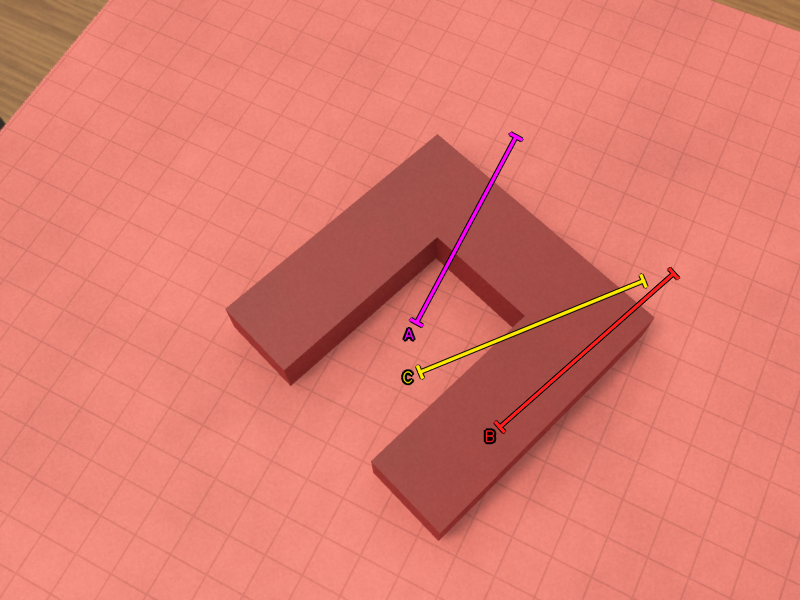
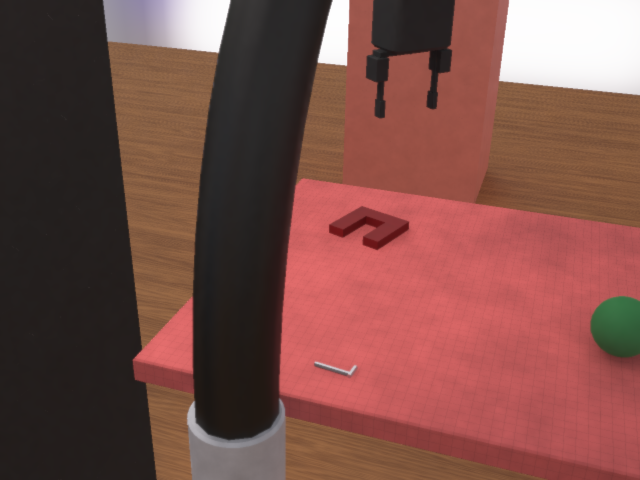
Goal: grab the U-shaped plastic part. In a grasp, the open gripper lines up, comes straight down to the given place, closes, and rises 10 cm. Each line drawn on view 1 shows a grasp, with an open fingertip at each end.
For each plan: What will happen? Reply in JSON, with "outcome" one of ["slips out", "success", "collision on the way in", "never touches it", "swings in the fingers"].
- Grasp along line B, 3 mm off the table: {"outcome": "collision on the way in"}
